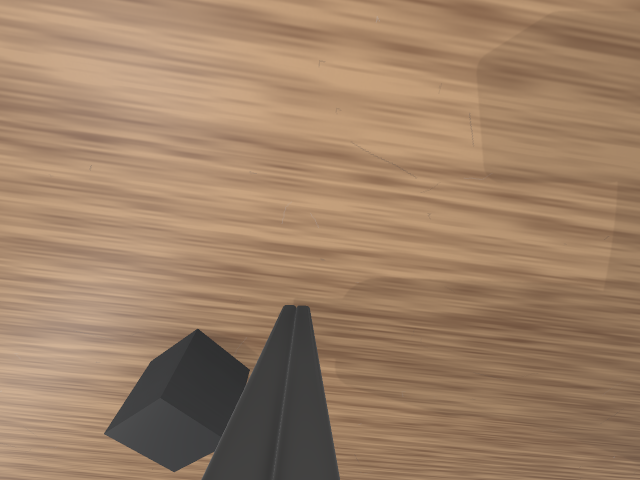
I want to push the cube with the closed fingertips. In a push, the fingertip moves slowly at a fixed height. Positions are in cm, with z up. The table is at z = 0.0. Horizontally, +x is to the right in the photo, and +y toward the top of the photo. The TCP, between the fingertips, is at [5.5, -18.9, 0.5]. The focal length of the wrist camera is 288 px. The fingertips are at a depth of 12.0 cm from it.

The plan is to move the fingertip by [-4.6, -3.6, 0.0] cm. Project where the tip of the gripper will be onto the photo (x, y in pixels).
[201, 370]

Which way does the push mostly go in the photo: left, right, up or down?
left

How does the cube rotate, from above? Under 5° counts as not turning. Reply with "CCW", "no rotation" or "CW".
no rotation
